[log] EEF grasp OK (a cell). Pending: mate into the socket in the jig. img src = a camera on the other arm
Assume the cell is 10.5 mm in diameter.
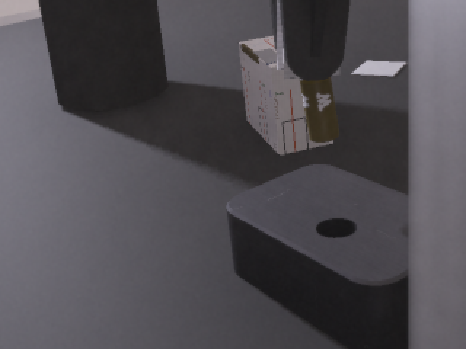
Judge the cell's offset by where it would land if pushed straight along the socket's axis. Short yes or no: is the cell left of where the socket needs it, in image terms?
Yes
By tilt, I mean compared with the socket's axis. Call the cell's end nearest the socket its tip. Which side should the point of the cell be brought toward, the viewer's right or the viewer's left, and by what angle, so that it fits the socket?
The viewer's left, 5°
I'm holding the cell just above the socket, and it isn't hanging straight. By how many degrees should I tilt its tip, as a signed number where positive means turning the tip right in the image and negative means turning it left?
-5°
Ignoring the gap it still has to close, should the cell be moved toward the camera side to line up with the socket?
Yes
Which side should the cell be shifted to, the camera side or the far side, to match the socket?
The camera side, 25.0 mm.
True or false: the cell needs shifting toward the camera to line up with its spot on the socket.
True
